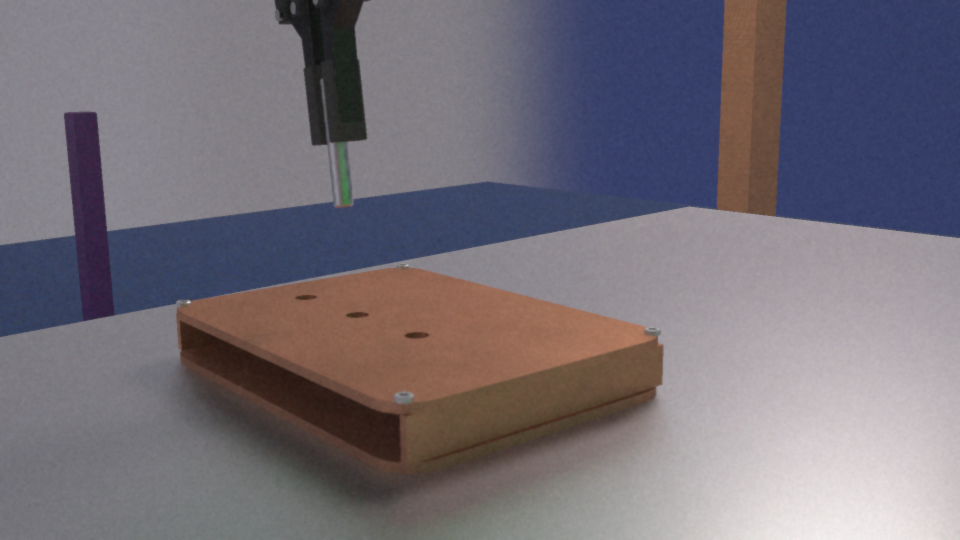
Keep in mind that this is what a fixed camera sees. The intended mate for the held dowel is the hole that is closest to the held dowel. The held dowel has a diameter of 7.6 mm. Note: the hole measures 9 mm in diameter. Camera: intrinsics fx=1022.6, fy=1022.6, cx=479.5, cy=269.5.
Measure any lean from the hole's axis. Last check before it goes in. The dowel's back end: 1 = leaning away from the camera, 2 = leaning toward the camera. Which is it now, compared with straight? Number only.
1
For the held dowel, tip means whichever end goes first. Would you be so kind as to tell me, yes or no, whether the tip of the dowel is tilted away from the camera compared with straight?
No
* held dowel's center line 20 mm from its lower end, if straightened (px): (341, 154)
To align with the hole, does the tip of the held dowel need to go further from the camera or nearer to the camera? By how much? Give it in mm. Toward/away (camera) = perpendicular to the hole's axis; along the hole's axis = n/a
nearer, 6.7 mm
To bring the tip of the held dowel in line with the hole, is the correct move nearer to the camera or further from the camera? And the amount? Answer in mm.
nearer, 6.7 mm
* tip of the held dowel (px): (343, 206)
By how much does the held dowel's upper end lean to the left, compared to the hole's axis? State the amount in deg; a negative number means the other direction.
4
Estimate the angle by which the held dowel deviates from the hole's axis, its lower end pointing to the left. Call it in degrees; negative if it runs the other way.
-4
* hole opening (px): (357, 314)
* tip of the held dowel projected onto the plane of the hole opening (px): (347, 311)
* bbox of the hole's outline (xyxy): [345, 312, 368, 317]
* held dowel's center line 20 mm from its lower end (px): (338, 154)
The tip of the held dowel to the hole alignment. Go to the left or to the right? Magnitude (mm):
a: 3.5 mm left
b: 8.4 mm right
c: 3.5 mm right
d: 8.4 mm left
c
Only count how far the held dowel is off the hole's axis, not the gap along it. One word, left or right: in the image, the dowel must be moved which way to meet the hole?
right
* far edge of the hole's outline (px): (357, 312)
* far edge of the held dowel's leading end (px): (344, 206)
